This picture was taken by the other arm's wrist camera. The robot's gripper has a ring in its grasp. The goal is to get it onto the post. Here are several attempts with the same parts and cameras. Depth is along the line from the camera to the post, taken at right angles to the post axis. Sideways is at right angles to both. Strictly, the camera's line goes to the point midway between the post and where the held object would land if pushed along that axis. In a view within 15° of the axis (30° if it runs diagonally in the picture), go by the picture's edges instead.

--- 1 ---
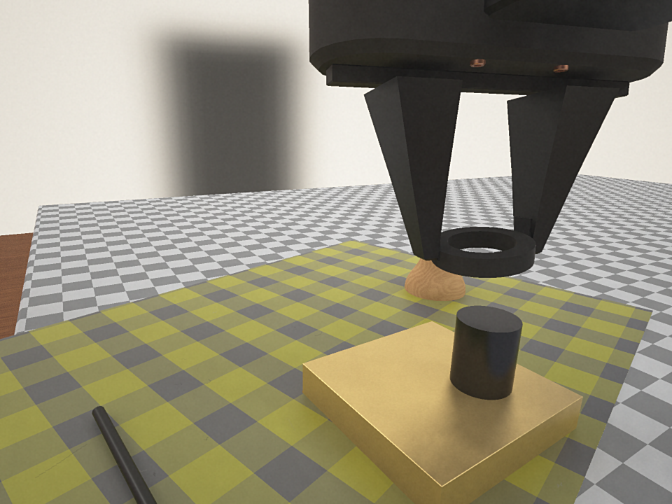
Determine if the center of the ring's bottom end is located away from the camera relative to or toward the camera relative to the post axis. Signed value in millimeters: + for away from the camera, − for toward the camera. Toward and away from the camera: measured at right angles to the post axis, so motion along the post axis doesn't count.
12.7

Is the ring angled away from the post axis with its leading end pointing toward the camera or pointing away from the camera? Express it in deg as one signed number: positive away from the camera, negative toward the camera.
5

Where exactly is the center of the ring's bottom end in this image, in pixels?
x=480, y=258

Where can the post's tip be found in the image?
x=488, y=318

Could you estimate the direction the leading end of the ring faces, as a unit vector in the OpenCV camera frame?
[0.08, 0.94, 0.34]

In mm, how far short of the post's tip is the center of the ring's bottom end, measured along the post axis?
20.8 mm

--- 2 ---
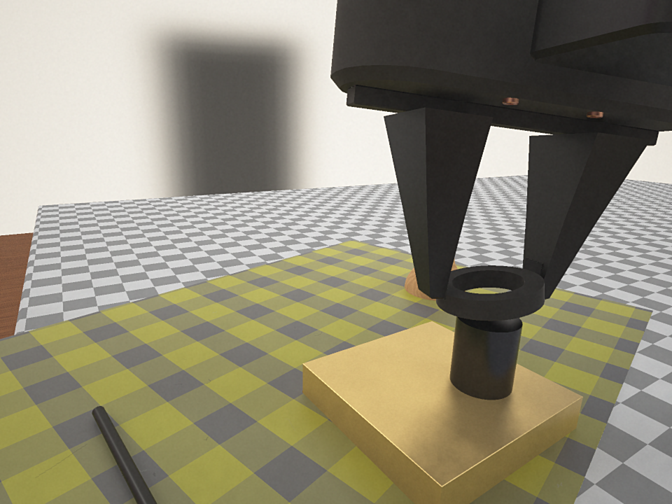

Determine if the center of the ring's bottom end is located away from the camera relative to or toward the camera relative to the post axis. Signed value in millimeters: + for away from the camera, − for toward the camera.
1.5

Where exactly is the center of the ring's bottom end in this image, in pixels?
x=488, y=299

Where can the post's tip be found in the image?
x=488, y=318

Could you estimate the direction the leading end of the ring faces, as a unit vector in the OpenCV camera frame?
[0.13, 0.96, 0.25]

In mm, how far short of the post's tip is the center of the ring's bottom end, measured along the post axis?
7.3 mm

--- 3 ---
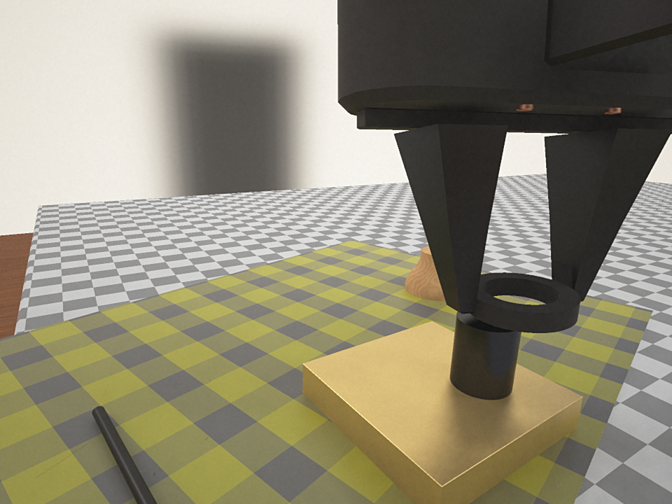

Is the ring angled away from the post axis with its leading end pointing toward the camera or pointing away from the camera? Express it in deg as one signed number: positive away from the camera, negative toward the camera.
1

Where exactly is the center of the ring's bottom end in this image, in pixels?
x=518, y=308

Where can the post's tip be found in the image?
x=488, y=318

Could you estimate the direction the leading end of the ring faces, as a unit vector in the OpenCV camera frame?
[0.02, 0.96, 0.29]

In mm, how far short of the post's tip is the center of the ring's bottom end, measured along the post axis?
5.9 mm

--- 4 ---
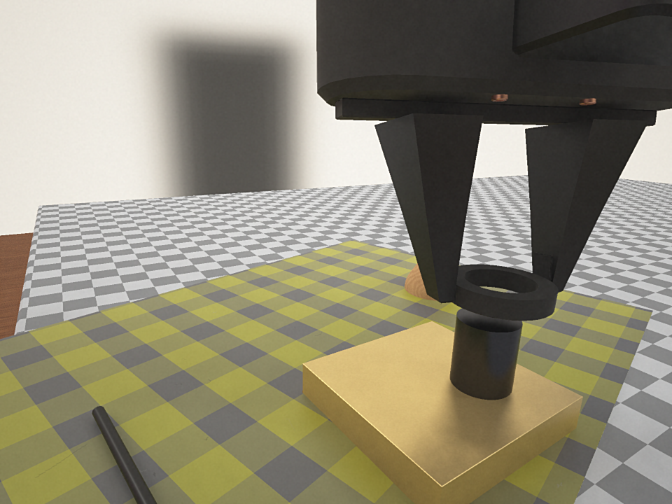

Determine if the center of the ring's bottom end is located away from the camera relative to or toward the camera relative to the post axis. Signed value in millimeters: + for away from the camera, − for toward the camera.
-0.2

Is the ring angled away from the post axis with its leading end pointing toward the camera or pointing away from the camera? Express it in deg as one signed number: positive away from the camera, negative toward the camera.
-1

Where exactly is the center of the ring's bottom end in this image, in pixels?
x=497, y=298

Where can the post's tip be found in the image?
x=488, y=318

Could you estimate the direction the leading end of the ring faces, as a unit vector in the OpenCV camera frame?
[-0.04, 0.96, 0.27]

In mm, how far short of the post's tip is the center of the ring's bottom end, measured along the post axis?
8.8 mm

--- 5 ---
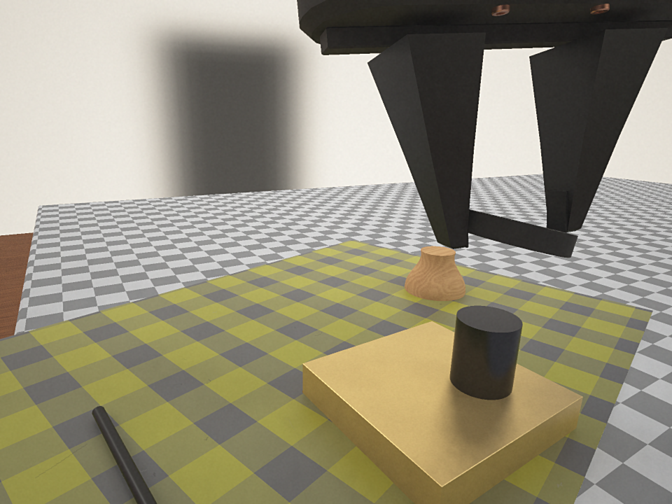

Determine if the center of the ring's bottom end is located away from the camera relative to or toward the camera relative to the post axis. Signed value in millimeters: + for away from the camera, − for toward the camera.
-5.2

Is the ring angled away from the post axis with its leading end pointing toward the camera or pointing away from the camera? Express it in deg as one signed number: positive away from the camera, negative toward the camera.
-10

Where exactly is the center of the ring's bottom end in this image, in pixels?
x=510, y=241

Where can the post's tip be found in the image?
x=488, y=318

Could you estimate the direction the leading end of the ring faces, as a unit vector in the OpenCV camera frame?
[-0.23, 0.96, 0.17]

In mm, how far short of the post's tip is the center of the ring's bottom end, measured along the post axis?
33.8 mm

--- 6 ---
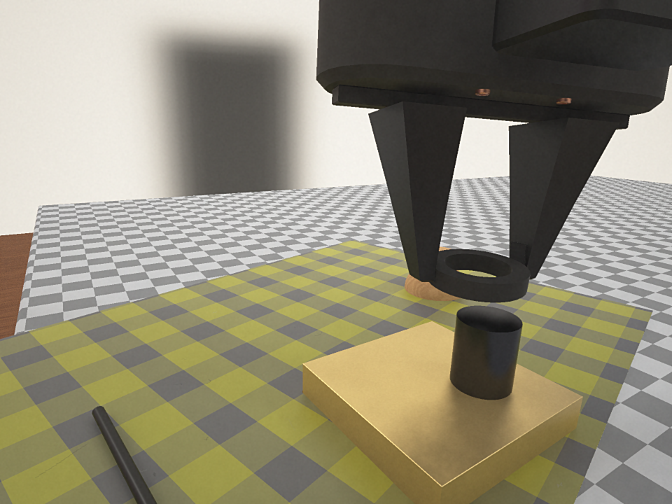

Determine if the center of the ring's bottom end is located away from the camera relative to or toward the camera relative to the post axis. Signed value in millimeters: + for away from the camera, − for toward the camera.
11.1

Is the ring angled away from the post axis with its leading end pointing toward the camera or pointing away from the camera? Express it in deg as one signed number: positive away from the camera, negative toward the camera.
2

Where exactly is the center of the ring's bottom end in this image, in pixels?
x=474, y=281

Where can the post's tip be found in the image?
x=488, y=318

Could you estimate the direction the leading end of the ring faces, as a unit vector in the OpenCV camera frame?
[-0.04, 0.94, 0.32]

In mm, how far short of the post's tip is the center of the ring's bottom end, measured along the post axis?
10.7 mm

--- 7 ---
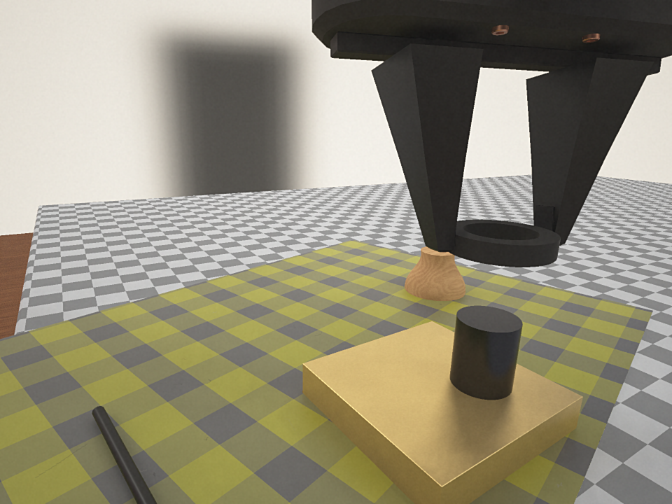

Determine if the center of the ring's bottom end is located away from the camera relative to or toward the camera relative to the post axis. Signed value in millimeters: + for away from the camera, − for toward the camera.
0.0

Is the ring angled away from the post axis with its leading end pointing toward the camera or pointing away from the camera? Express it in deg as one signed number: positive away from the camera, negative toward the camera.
0

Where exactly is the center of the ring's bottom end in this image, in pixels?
x=497, y=250

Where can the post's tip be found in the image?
x=488, y=318

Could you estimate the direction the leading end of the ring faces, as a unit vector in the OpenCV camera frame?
[-0.02, 0.96, 0.28]

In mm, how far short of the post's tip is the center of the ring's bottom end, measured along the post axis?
28.4 mm

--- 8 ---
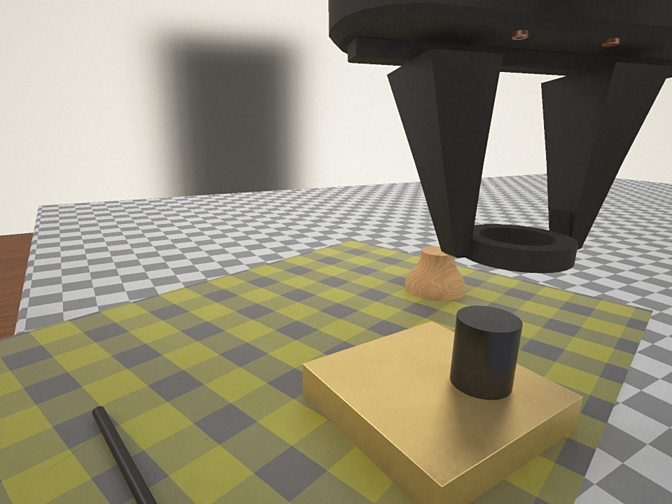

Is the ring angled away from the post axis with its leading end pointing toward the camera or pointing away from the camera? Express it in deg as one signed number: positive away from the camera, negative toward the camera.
0

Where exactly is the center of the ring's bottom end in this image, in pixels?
x=514, y=255

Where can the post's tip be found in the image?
x=488, y=318

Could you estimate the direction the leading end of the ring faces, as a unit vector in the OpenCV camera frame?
[-0.02, 0.96, 0.28]

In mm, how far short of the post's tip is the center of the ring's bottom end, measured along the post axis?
27.0 mm
